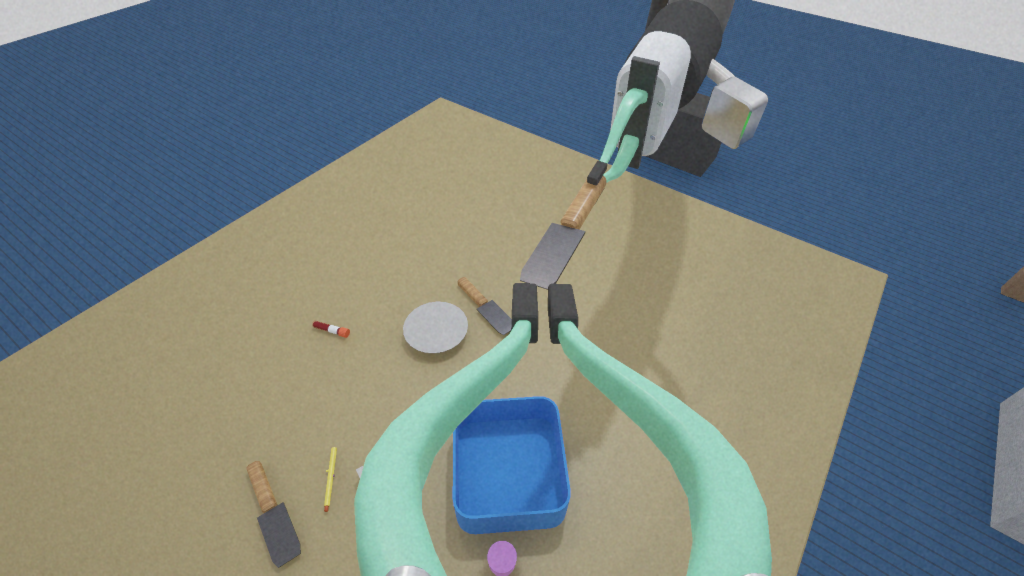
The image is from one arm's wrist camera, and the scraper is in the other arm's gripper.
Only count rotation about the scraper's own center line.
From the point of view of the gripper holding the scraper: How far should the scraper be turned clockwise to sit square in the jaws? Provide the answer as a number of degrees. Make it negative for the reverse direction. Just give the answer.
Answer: -7
